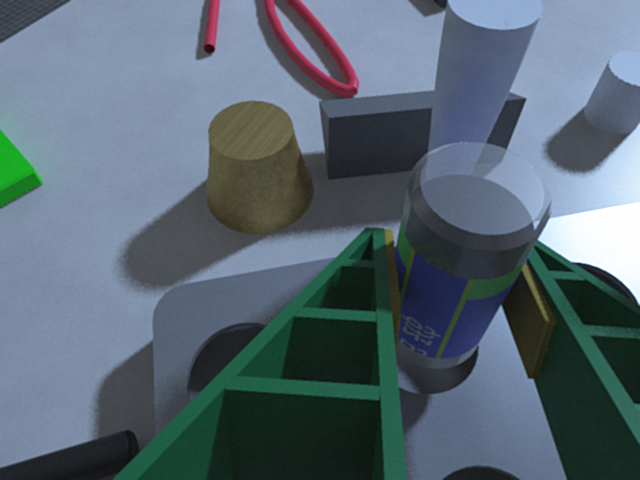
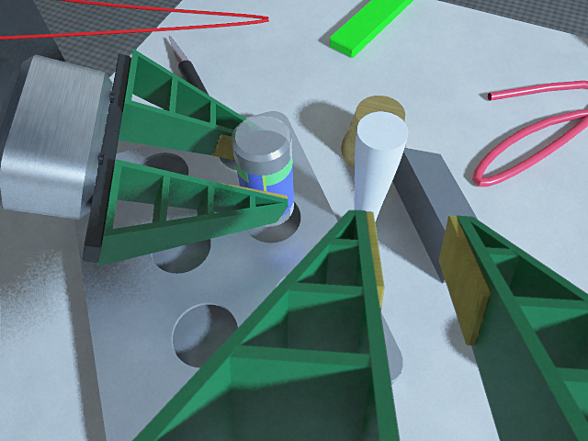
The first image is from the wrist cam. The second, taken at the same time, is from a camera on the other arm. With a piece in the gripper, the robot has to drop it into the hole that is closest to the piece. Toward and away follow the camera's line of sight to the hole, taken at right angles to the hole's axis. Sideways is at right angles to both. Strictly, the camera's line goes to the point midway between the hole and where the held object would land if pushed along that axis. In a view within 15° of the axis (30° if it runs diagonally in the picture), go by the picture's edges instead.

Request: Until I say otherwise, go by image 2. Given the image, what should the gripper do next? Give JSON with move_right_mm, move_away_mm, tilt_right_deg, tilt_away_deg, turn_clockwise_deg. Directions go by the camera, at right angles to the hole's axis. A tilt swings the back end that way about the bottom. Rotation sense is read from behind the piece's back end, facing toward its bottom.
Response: {"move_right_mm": 0.8, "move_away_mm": 0.5, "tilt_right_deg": 0, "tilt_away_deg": 0, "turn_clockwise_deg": 0}
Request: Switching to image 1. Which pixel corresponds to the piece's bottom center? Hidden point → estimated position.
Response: (430, 325)
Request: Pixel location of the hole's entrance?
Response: (422, 339)
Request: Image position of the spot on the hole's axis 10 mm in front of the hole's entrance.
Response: (427, 324)
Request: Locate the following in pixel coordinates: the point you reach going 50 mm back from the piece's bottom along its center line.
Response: (471, 212)
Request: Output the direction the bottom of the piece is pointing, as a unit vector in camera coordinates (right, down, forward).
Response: [0.01, 0.58, 0.82]
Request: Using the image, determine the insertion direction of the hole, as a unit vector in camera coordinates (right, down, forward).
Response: [0.01, 0.58, 0.82]
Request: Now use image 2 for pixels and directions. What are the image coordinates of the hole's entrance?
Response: (271, 217)
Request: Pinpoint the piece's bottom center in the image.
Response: (269, 207)
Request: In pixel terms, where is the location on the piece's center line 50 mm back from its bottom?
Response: (262, 147)
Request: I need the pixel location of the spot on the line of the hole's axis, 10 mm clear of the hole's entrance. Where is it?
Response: (270, 207)
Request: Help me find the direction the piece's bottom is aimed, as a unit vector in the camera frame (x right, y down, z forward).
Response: [0.02, 0.52, 0.85]
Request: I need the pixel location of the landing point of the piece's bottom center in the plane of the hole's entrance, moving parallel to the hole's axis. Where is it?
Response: (270, 218)
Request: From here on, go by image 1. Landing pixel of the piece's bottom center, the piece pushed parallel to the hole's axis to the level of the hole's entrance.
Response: (424, 342)
